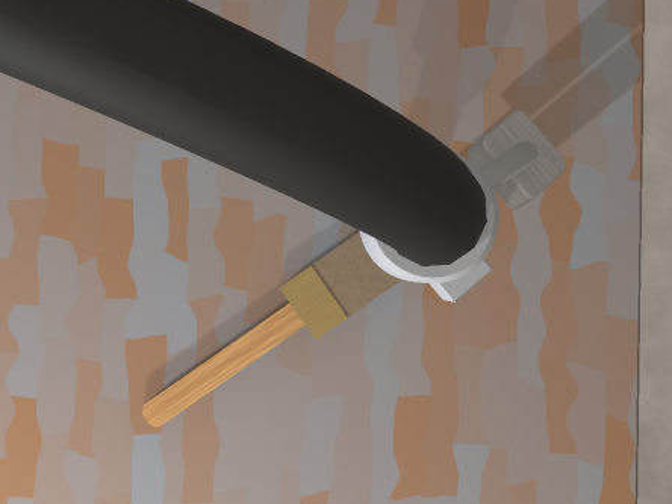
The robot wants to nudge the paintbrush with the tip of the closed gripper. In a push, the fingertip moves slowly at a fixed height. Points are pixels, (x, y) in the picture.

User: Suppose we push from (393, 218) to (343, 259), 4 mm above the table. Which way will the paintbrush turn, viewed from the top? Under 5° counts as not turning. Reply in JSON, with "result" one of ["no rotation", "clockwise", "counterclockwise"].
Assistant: {"result": "no rotation"}
